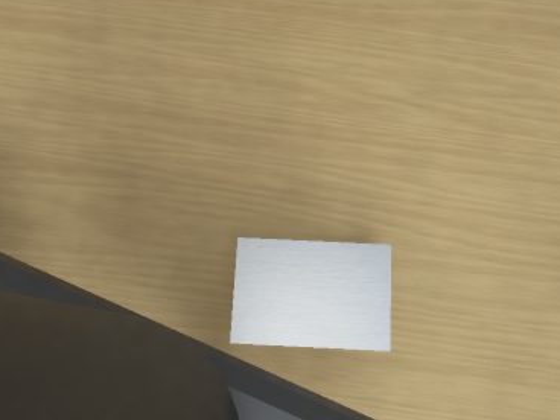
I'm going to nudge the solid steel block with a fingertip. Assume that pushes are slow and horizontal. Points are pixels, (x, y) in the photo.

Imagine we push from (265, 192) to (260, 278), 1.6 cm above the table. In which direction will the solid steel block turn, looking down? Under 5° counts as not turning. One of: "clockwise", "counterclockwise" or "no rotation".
counterclockwise
